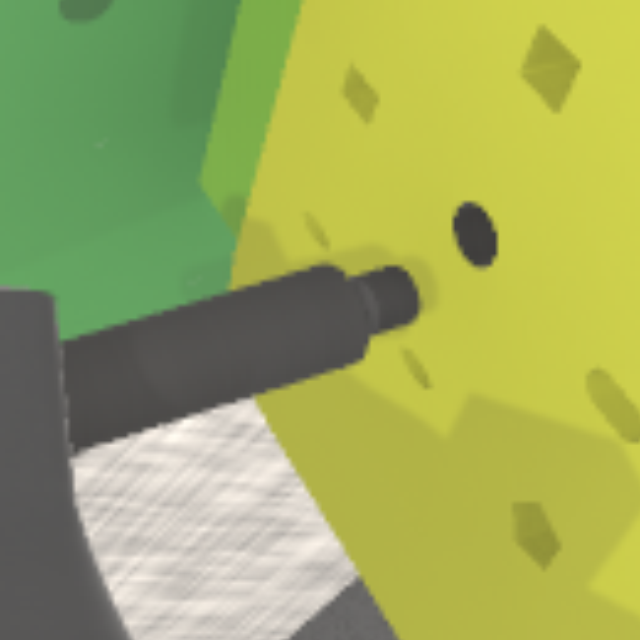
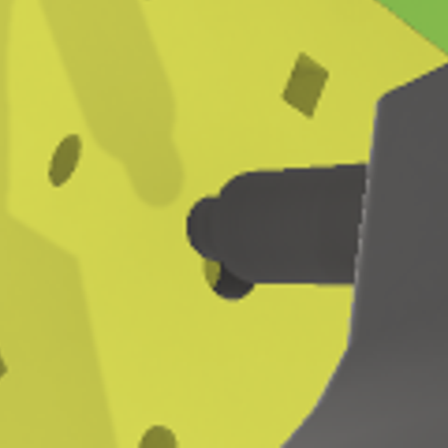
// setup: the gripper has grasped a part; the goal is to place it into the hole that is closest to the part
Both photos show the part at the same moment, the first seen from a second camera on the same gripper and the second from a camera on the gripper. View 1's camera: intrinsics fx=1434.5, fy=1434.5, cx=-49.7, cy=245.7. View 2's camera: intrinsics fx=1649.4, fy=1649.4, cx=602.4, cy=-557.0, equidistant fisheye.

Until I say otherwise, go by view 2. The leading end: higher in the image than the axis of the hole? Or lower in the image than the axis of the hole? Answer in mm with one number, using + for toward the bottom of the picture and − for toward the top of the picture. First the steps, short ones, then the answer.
Leading end at (212, 228), hole at (231, 267)
Gap along the axis ≈ 4.5 mm
Pushed straight in, it lands at (178, 228)
Its miss has a component of 38.6 px toward the top of the picture
Scale that way ≈ 12.79 px/mm
Offset = 38.6 / 12.79 = 3.0 mm
Answer: -3.0
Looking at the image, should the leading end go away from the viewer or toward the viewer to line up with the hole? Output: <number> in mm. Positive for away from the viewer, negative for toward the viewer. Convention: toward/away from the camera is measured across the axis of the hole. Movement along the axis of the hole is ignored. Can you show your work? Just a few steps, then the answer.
View 2: leading end at (212, 228), hole at (231, 267)
View 1: leading end at (402, 293), hole at (475, 235)
Let g be the gap along the axis, d the offset away from view 2's camera, and s the offset downward in view 2
s ≈ -3.0 mm
In view 2 it looks -1.3 mm out along the axis: 0.59 g + 0.81 d + 0.02 s = -1.3
In view 1 it looks 6.4 mm out along the axis: 0.83 g - 0.25 d - 0.51 s = 6.4
Solving: g = 4.4 mm, d = -4.8 mm
Answer: 4.8
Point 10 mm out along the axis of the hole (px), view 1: (362, 265)
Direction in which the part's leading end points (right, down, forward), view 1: [0.93, -0.26, 0.25]
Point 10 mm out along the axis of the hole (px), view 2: (313, 267)
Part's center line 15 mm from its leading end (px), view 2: (339, 225)
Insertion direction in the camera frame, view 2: [-0.75, 0.35, 0.56]
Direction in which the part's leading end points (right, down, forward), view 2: [-0.73, 0.36, 0.58]
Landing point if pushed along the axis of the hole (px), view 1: (450, 280)
